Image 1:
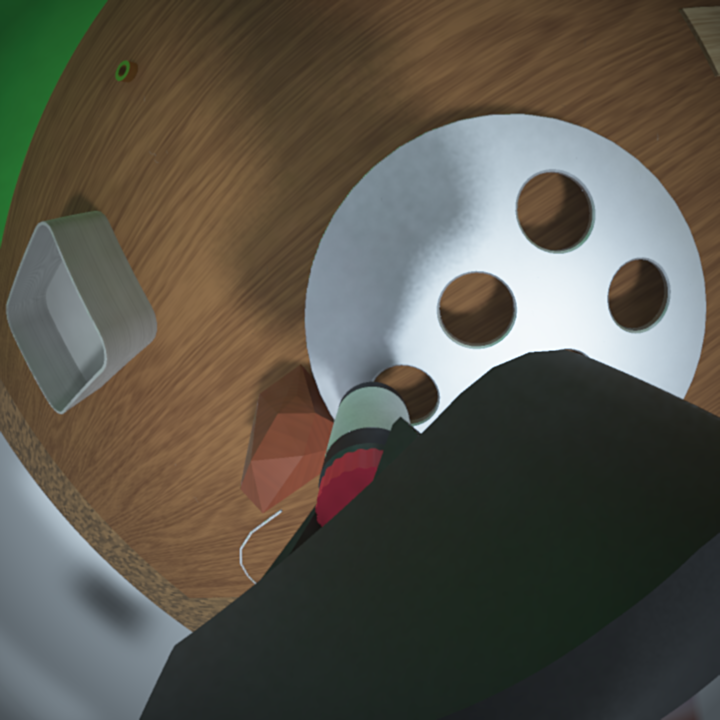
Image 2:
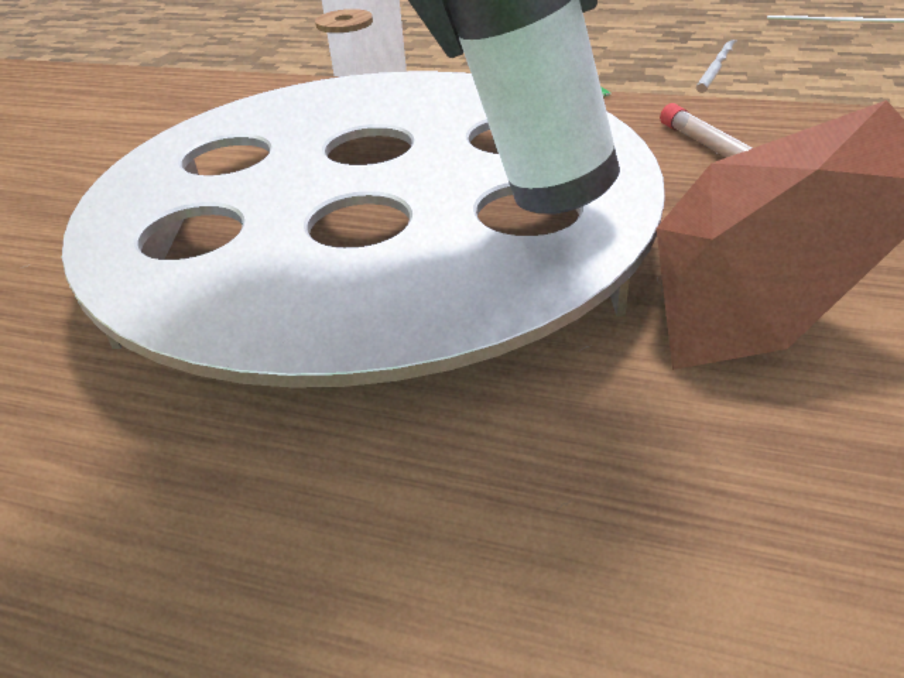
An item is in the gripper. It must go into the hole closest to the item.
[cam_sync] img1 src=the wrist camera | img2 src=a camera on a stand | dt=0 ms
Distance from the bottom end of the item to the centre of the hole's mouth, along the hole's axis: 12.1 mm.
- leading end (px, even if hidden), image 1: (372, 413)
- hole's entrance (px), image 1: (403, 397)
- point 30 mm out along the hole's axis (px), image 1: (395, 428)
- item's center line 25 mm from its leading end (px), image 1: (372, 432)
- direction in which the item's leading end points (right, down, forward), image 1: [0.02, -0.22, 0.97]
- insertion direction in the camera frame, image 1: [0.22, -0.41, 0.88]
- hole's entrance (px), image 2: (527, 206)
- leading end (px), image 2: (567, 187)
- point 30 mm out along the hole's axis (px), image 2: (528, 128)
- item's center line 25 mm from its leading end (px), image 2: (548, 120)
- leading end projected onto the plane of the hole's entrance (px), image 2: (566, 218)
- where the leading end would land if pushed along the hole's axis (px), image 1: (376, 401)
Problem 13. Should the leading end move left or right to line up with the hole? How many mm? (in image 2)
13.7 mm left
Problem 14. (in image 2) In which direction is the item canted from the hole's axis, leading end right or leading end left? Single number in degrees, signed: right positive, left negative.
17
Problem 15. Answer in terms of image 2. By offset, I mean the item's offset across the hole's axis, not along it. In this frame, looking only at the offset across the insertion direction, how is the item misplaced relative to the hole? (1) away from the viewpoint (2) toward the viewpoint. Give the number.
2
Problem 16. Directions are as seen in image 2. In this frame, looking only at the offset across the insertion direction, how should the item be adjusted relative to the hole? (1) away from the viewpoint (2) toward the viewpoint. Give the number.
1
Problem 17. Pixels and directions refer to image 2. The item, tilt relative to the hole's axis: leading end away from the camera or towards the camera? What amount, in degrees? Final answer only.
1° towards
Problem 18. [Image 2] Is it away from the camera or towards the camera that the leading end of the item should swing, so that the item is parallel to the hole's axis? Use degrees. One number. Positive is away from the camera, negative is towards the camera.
1
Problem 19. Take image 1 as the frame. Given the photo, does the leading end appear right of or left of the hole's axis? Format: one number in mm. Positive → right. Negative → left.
-13.4
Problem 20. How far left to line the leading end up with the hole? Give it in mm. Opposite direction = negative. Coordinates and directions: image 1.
-13.4
